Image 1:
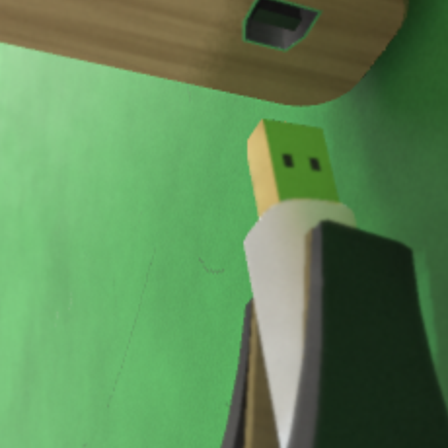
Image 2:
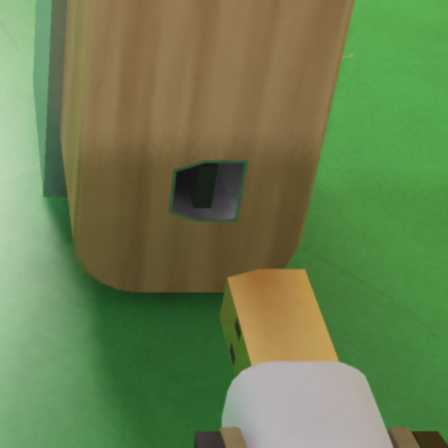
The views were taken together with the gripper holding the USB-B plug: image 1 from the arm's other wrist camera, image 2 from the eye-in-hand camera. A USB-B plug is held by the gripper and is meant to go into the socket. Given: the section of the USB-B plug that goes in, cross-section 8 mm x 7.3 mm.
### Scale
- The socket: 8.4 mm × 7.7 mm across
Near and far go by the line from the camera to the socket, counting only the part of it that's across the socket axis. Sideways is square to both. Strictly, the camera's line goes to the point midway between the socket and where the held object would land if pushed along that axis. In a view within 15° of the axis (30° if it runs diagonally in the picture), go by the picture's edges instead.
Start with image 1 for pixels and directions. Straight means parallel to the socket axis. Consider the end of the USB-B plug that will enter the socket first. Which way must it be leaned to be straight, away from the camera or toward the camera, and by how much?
Away from the camera, 2°
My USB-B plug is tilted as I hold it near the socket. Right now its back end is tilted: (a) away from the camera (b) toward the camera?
a
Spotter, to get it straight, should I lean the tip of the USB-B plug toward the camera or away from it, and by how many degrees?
Away from the camera, 2°
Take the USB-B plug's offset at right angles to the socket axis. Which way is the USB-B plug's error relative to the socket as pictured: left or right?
Left
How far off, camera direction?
2.3 mm too close to the camera.
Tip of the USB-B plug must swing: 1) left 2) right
2
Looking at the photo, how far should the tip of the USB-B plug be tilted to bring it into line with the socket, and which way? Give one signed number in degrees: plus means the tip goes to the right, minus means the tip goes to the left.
3°
